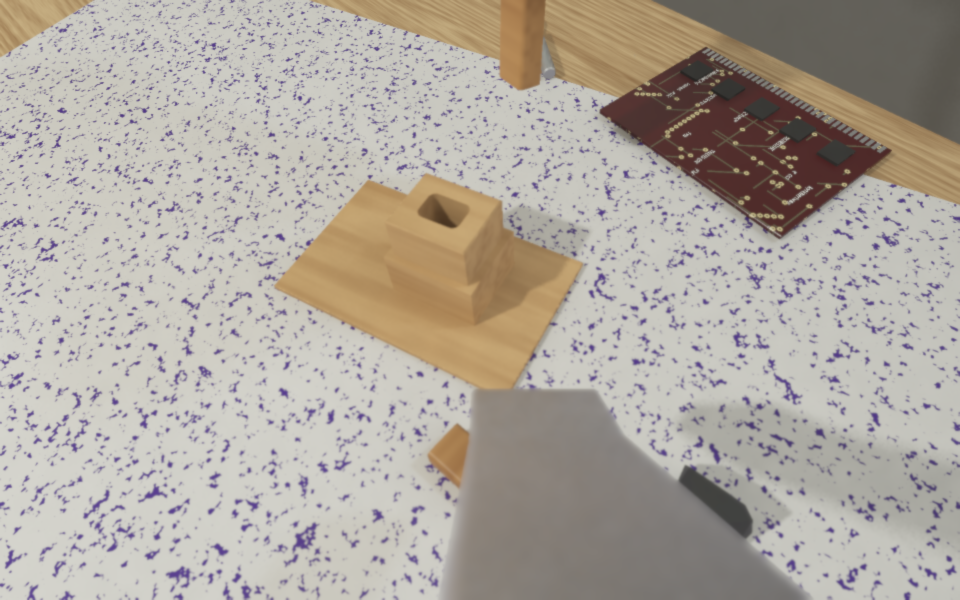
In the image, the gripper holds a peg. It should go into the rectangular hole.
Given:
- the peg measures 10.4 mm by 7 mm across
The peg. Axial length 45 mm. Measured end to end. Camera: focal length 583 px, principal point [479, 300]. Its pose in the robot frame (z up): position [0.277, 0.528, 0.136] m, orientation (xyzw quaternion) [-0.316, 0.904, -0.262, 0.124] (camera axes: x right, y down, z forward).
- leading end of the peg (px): [519, 79]
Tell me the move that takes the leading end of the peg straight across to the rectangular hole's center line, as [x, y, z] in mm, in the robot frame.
[-7.2, 40.2, 0.0]
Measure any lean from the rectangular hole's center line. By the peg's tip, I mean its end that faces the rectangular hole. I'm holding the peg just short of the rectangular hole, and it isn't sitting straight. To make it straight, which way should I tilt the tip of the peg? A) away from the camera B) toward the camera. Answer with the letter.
A
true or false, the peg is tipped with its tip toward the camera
true
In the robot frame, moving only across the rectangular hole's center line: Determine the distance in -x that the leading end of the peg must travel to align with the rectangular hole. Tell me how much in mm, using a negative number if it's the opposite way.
7.2
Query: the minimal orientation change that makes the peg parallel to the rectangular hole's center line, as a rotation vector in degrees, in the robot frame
[-9, -4, 0]
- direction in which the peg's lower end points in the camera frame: [0.01, 0.68, 0.73]
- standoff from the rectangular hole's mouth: 10.3 mm
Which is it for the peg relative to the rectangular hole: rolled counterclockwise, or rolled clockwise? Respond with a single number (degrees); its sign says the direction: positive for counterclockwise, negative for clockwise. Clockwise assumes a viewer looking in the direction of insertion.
-28
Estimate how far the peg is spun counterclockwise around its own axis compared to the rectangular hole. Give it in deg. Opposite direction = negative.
-28
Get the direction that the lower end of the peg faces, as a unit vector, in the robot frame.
[-0.07, 0.15, -0.99]
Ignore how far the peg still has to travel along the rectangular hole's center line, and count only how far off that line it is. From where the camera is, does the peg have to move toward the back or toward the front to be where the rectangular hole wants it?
front
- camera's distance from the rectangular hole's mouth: 14.5 cm
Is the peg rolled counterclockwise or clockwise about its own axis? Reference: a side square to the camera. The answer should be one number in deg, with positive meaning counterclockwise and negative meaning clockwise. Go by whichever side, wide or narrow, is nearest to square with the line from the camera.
36
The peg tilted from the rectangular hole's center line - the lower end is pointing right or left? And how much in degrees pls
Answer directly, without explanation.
left, 3°
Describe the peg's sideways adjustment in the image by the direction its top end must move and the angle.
Left, 3°
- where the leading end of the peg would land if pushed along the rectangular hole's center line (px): [519, 111]
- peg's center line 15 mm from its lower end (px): [522, 20]
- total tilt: 10°
